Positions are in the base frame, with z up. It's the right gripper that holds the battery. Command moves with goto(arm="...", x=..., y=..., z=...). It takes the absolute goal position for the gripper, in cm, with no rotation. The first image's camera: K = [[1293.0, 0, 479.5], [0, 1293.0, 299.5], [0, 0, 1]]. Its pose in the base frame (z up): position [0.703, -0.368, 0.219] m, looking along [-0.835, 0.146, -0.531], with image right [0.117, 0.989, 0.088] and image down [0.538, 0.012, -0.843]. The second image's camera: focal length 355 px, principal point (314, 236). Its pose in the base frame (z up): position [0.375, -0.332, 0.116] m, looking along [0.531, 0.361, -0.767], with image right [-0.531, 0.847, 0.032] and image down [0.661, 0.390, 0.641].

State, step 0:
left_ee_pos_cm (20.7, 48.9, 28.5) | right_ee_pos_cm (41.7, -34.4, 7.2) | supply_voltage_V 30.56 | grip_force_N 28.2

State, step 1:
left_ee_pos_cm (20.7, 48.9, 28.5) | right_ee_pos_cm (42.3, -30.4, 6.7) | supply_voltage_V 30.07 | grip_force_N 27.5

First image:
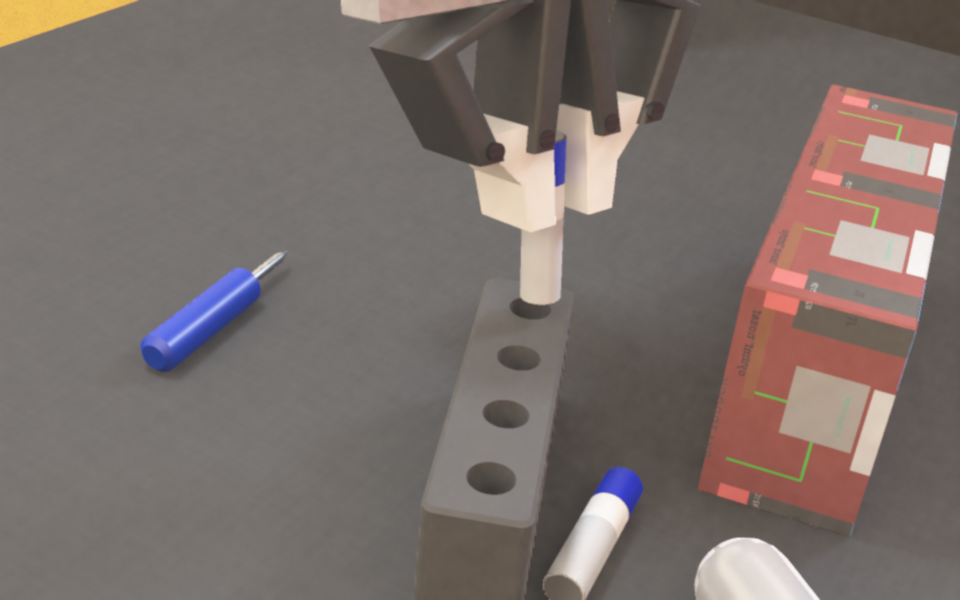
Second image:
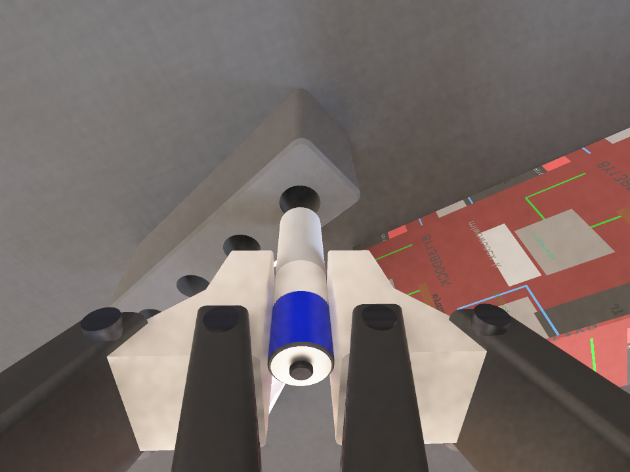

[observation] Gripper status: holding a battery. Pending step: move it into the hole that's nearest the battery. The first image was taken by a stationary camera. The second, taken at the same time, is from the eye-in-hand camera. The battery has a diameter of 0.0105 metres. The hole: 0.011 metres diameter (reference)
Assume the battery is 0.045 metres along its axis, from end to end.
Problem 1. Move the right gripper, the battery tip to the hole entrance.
goto(arm="right", x=42.0, y=-30.6, z=6.2)
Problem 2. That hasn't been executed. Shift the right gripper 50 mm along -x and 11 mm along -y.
goto(arm="right", x=37.3, y=-31.5, z=6.7)
